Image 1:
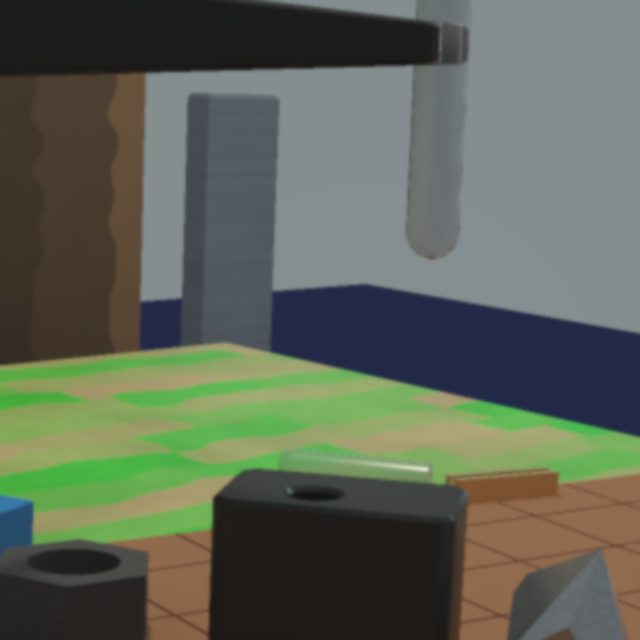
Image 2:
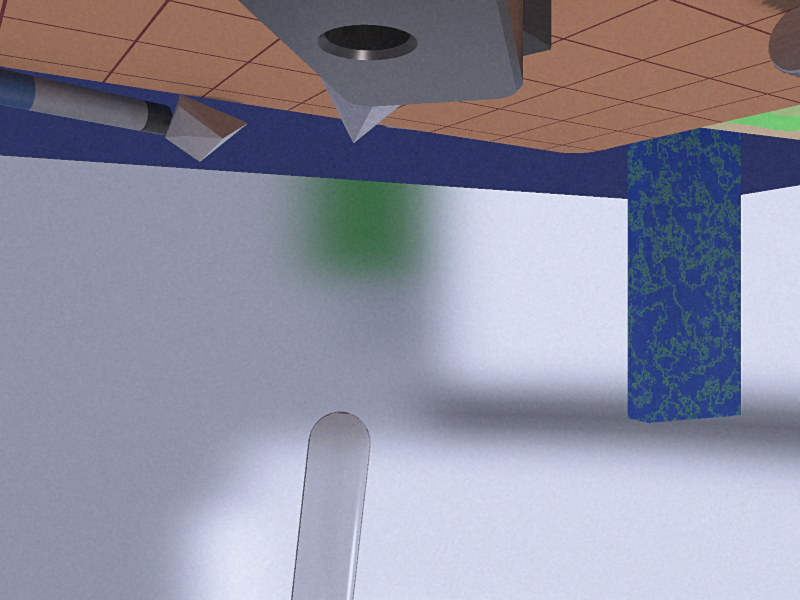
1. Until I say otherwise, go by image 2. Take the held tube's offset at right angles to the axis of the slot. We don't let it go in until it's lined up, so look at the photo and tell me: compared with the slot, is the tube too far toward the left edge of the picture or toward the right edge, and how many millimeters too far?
Toward the left edge, 4 mm

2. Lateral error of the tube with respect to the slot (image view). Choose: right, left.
Left

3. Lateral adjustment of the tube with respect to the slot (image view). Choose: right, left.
Right

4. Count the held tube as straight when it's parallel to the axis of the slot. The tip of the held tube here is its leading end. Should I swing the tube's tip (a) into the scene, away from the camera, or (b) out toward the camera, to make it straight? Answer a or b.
a

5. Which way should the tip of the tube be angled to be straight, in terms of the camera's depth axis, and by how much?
Away from the camera, 3°

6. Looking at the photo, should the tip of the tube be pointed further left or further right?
It should be pointed further left.

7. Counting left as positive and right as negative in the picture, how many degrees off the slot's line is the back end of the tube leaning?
6°

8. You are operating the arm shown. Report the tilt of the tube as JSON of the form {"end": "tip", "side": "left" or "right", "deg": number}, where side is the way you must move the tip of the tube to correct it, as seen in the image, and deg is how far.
{"end": "tip", "side": "left", "deg": 6}

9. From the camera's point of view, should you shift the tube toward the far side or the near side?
The near side

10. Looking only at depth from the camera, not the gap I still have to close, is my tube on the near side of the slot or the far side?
It's on the far side.

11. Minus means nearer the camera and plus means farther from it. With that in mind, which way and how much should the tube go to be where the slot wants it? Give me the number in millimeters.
-28 mm
